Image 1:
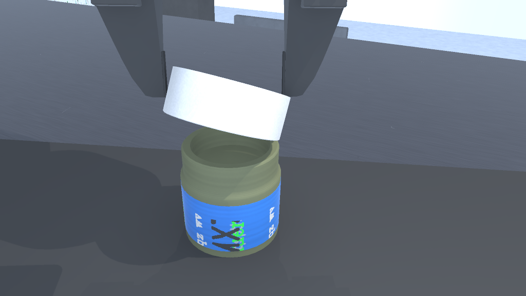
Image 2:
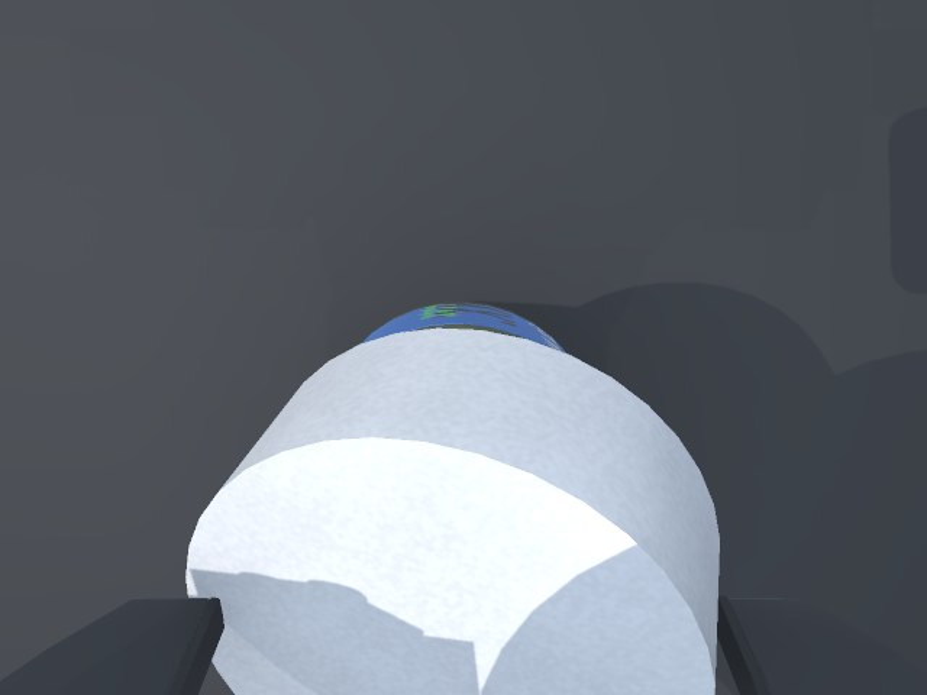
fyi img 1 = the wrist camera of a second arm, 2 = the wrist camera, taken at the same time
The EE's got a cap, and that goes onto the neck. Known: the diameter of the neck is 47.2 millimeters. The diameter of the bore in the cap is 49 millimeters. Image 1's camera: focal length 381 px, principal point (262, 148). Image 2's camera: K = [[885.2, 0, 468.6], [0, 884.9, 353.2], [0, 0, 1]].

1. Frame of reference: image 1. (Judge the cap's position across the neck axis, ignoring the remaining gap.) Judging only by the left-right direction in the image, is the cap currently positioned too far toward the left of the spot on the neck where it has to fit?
Yes
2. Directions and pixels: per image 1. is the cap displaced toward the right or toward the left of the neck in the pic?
toward the left
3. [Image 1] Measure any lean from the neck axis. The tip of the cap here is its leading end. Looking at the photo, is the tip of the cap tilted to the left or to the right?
To the left.
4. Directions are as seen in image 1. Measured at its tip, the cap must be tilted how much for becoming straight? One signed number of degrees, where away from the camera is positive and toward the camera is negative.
+21.1°
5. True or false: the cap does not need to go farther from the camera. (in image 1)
False
